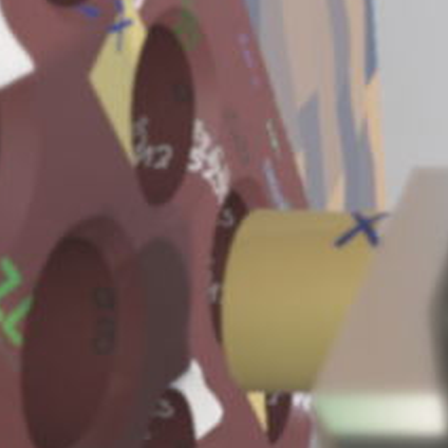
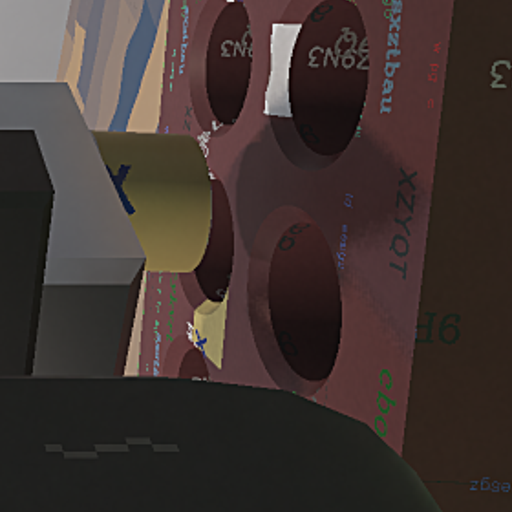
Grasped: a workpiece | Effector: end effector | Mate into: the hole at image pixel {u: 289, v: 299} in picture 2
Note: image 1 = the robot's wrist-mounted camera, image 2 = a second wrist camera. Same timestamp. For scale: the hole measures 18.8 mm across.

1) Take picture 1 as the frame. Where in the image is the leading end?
(252, 300)

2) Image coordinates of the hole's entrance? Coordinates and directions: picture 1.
(91, 344)

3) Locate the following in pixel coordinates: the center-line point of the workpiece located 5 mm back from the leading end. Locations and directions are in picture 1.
(302, 300)

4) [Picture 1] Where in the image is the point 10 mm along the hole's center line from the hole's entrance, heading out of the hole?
(206, 347)

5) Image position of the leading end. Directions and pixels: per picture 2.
(186, 202)

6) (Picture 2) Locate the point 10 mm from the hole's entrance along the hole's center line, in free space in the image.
(207, 294)

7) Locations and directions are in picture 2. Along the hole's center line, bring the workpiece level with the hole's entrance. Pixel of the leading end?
(256, 206)

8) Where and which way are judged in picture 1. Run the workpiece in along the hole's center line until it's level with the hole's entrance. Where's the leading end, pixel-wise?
(158, 297)

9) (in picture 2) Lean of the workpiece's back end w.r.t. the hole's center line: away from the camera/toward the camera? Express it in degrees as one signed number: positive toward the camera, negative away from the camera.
-1

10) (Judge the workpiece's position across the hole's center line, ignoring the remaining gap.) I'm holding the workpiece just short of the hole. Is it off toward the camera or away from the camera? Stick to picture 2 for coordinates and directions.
It's off away from the camera.

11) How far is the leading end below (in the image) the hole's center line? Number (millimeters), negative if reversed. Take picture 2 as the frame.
-11

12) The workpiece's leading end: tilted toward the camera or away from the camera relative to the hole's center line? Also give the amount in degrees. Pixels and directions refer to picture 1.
0 degrees
